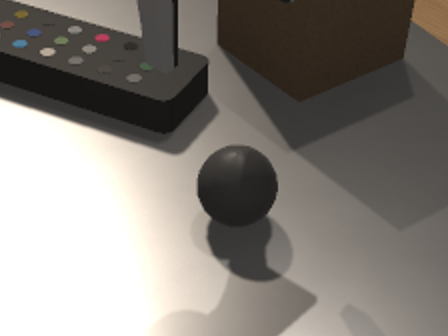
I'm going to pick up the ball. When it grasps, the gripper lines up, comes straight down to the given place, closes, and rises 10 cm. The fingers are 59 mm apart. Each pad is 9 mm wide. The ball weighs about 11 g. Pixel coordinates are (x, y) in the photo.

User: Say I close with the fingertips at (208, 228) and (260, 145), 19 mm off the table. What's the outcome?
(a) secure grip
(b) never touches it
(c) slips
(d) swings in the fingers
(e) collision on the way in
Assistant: a
